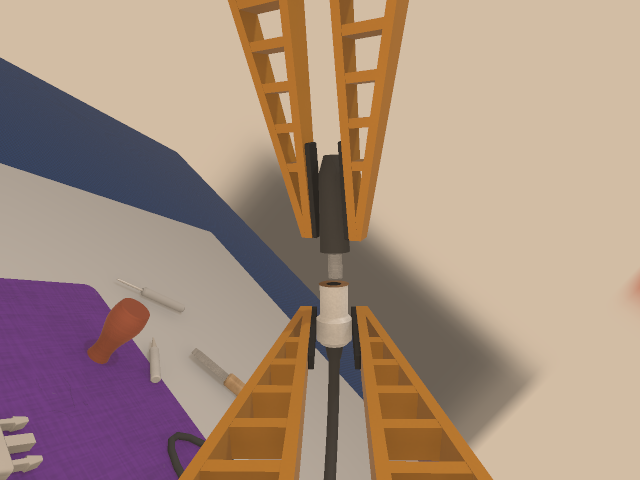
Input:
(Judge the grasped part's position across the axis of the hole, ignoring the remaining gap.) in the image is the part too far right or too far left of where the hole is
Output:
too far right

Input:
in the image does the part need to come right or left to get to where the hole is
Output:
left
